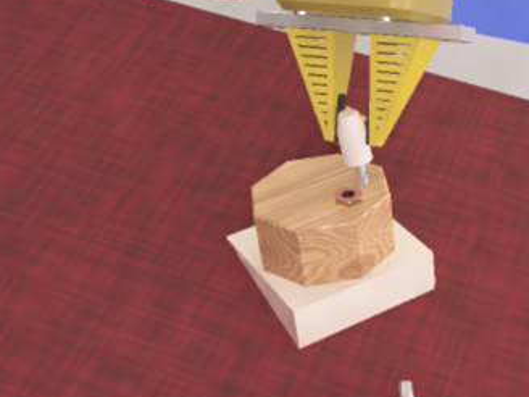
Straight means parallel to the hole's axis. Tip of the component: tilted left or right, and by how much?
Right by 6°

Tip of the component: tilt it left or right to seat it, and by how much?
Left by 6°

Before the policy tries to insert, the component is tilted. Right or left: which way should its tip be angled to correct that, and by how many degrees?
Left, 6 degrees

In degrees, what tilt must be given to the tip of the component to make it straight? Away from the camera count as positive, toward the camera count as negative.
+4°

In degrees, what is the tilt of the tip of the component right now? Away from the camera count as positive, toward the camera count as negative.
-4°

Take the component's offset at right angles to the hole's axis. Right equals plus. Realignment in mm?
-6.6 mm

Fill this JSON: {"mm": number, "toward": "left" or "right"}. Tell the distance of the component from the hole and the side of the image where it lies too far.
{"mm": 6.6, "toward": "right"}
